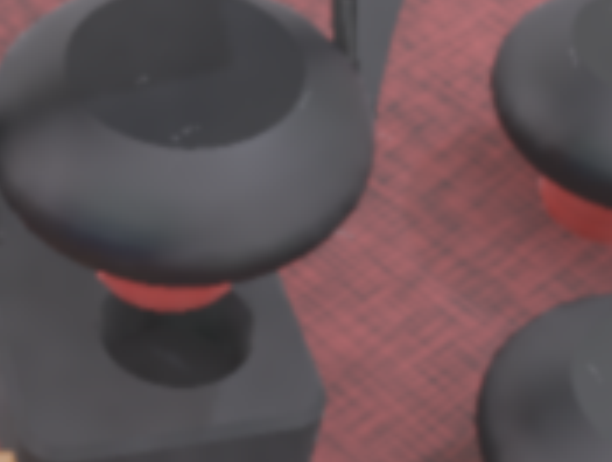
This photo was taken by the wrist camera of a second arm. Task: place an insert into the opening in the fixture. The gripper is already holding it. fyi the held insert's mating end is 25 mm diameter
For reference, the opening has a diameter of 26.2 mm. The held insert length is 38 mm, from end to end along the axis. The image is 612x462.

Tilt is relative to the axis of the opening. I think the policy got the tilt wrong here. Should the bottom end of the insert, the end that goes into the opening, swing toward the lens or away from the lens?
toward
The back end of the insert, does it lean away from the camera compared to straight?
No
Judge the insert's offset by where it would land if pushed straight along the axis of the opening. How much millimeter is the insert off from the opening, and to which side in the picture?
3.1 mm to the left
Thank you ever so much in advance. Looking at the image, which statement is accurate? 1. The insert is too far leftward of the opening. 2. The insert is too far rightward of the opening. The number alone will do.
1
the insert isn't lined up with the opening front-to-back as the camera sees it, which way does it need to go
forward, toward the camera
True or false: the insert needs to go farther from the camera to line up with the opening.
False
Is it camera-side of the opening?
No.
